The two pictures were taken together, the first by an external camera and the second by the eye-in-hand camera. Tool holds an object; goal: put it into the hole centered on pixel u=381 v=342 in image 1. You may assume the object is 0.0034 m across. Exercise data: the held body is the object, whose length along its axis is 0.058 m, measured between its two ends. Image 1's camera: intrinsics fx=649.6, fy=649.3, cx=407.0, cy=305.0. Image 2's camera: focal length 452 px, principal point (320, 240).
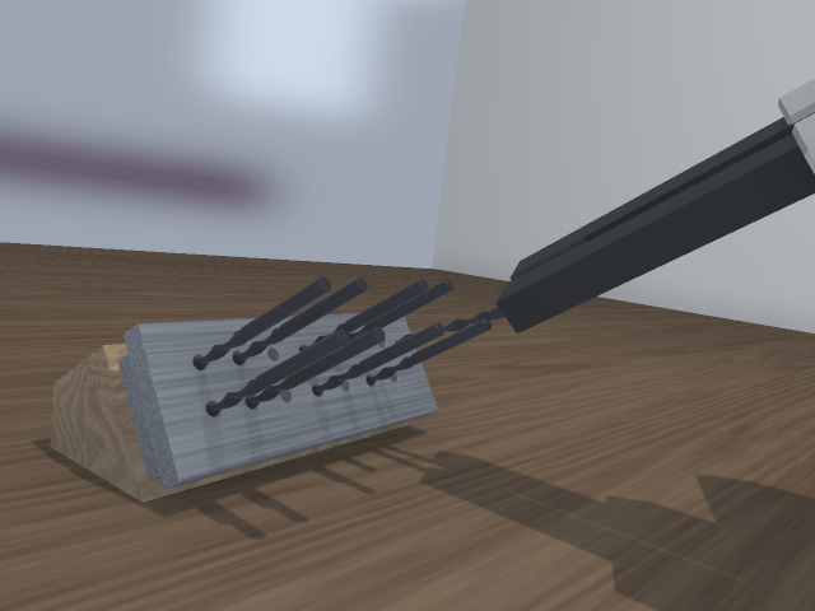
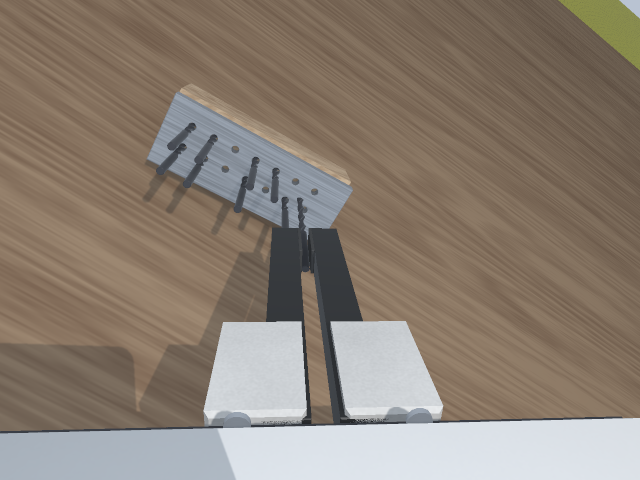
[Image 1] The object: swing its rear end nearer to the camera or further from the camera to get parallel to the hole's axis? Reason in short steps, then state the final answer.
Leading end at (397, 343)
30 mm back along its center line: (485, 316)
If it were straight, that would be at (477, 302)
The difference has a component of 2.4 px further from the camera
At about 1.7 px/mm, that's 2.4 / 1.7 = 1.4 mm
Its rear end leans asin(1.4 / 30) = 3° that way, so its leading end points nearer to the camera
Answer: nearer

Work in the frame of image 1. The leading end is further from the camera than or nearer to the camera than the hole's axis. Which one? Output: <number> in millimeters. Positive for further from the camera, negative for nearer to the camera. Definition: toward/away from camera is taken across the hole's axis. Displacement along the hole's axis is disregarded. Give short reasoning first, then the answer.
Image 1: leading end at (397, 343), hole at (381, 342)
Image 2: leading end at (300, 198), hole at (314, 192)
Let g be the gap along the axis, d the offset away from image 1's camera, and s the offset downward in image 1
s ≈ 2.3 mm
In image 1 it looks 4.1 mm out along the axis: 0.8 g + 0.6 d = 4.1
In image 2 it looks -7.6 mm across the axis (right is positive): 0.88 d - 0.47 s = -7.6
Solving: g = 10.7 mm, d = -7.4 mm
Answer: -7.4

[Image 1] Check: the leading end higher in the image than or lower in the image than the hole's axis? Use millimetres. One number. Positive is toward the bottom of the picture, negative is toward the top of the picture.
2.3

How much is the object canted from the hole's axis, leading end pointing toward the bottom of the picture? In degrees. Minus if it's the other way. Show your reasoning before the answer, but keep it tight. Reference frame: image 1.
Leading end at (397, 343)
30 mm back along its center line: (485, 316)
If it were straight, that would be at (477, 302)
The difference has a component of 16.4 px toward the bottom of the picture
At about 3.66 px/mm, that's 16.4 / 3.66 = 4.5 mm
Its rear end leans asin(4.5 / 30) = 9° that way, so its leading end points toward the top of the picture
Answer: -9
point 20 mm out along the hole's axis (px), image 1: (429, 317)
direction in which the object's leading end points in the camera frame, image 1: [-0.82, 0.27, 0.51]
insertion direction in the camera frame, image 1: [-0.74, 0.40, 0.55]
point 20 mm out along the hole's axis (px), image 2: (317, 205)
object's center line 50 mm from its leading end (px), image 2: (304, 257)
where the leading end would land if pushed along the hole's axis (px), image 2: (299, 192)
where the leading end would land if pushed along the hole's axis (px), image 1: (372, 355)
